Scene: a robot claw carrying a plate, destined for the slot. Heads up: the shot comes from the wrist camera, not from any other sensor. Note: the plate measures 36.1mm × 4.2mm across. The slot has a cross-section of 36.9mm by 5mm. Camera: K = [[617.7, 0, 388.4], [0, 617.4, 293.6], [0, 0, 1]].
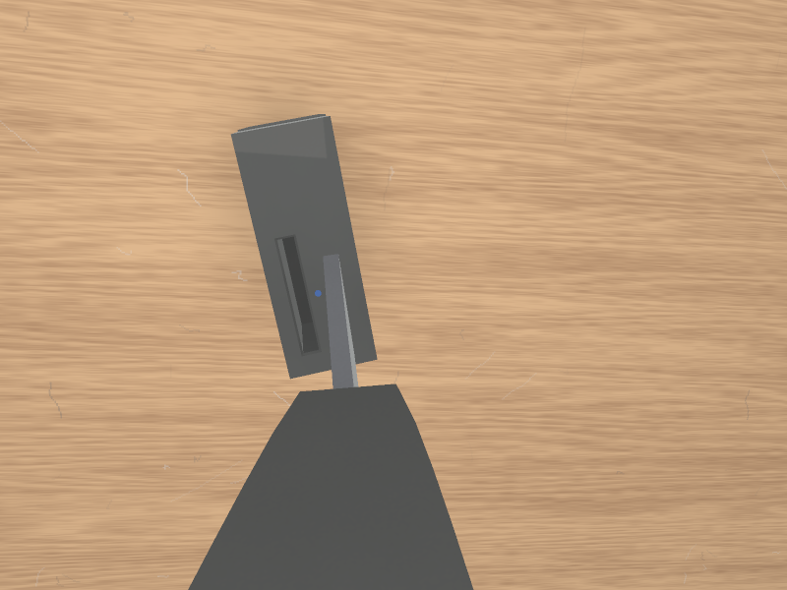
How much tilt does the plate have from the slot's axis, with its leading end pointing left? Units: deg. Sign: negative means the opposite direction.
-3
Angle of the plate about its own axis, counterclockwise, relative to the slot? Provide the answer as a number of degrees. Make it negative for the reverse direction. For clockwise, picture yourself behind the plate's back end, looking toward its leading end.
-2
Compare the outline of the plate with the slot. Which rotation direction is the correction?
Counterclockwise
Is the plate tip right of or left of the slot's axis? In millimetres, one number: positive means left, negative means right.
-11.4
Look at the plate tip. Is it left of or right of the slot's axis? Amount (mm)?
Right, 11.4 mm
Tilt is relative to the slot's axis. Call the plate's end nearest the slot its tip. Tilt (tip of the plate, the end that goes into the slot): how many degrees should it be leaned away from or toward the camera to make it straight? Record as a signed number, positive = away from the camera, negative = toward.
18°
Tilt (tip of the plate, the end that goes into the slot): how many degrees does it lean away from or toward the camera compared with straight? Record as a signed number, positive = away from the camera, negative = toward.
-18°
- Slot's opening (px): (298, 297)
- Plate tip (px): (339, 307)
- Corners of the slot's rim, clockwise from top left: (277, 240), (293, 236), (319, 350), (303, 354)
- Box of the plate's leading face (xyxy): [322, 253, 354, 356]
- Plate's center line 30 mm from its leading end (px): (347, 378)
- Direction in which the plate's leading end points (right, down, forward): [-0.13, -0.57, 0.81]
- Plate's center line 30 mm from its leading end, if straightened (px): (349, 344)
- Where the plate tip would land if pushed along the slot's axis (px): (336, 295)
